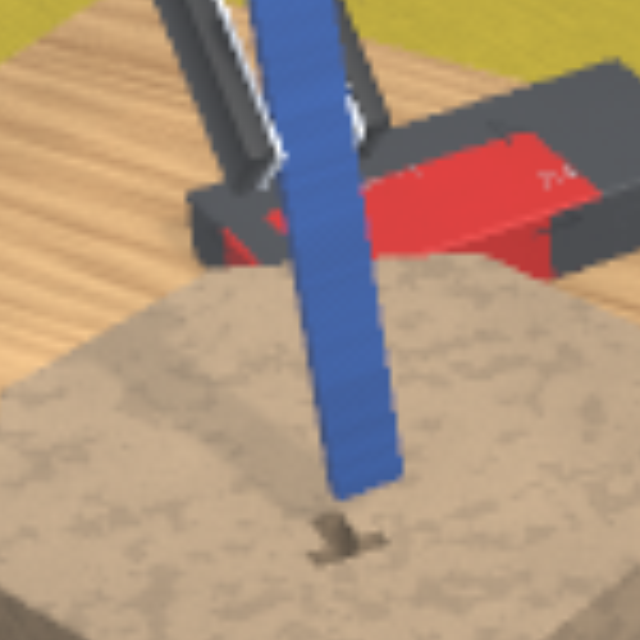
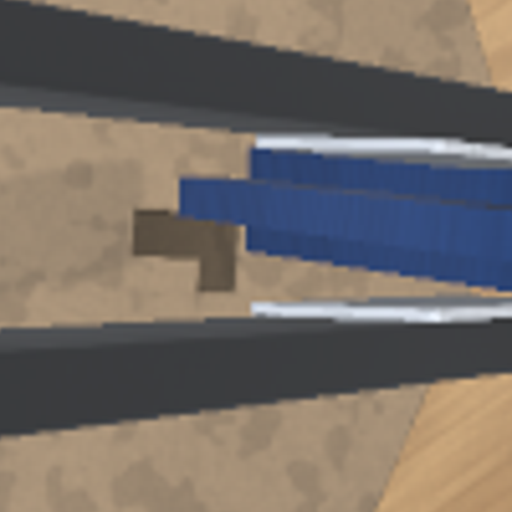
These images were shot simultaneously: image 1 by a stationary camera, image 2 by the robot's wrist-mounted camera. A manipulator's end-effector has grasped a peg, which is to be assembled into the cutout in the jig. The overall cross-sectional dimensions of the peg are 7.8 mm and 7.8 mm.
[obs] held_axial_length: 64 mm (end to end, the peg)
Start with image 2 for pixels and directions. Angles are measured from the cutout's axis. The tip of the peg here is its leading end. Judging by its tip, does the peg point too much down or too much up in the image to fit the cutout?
up
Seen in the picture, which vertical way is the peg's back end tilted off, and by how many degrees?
Down, 3°
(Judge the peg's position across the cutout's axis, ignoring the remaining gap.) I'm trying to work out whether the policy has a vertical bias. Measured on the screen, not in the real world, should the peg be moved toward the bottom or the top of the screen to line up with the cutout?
Bottom
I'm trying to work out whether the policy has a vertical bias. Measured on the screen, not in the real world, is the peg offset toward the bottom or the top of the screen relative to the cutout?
Top
